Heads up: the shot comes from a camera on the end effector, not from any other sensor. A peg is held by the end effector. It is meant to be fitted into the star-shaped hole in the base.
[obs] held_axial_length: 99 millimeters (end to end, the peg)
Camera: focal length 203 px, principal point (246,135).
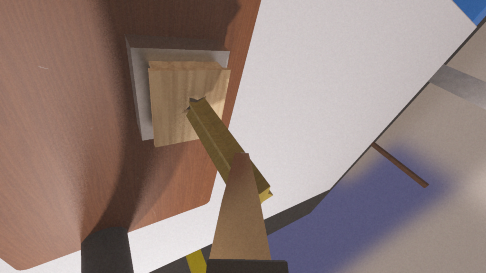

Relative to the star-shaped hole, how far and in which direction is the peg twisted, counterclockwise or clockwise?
It's twisted 10° counterclockwise.
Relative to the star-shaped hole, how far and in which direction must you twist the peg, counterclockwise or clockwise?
Twist it 10° clockwise.
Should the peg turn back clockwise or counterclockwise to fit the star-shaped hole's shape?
clockwise
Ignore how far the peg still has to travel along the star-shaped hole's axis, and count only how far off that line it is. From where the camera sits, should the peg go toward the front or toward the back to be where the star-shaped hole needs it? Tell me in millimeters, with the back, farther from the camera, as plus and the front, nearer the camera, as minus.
+5 mm
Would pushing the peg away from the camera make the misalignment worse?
No
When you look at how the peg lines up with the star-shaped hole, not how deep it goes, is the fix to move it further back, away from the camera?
Yes
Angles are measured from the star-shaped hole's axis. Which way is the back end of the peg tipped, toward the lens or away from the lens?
Toward the lens
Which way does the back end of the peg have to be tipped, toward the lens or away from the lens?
Away from the lens
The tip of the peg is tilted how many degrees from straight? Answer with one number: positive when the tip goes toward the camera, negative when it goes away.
-3°
